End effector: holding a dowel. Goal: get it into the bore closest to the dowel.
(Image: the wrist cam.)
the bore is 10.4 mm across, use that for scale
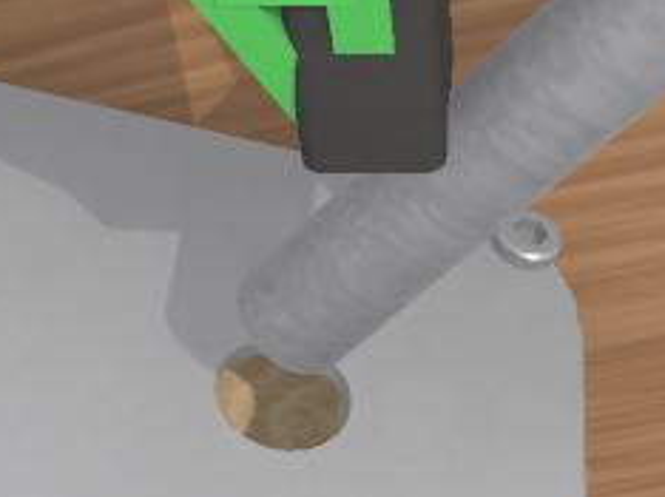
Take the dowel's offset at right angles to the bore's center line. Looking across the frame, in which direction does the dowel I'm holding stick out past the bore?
To the left.
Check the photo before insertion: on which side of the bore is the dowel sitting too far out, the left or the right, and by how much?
The left, 1.3 mm
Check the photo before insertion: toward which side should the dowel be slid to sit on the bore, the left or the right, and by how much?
The right, 1.3 mm
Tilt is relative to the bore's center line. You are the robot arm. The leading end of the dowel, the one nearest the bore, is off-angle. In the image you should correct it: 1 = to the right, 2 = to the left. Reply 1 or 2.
1
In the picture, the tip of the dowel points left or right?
left
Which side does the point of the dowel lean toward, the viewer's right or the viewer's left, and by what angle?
The viewer's left, 23°
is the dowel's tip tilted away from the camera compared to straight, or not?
no
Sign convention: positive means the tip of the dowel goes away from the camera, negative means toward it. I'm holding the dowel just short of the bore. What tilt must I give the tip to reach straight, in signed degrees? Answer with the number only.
4
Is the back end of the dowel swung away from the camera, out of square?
Yes
